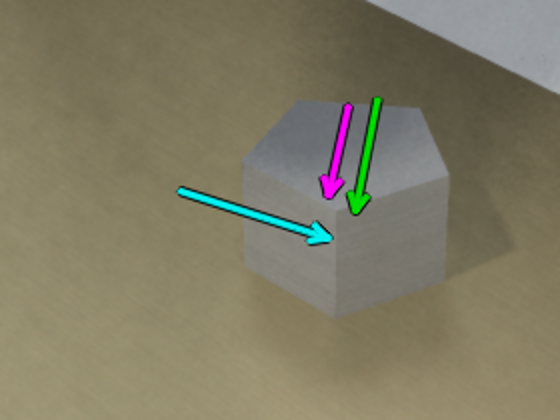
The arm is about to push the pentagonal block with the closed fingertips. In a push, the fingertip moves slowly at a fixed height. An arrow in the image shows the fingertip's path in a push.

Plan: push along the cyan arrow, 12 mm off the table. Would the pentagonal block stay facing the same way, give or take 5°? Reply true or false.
false
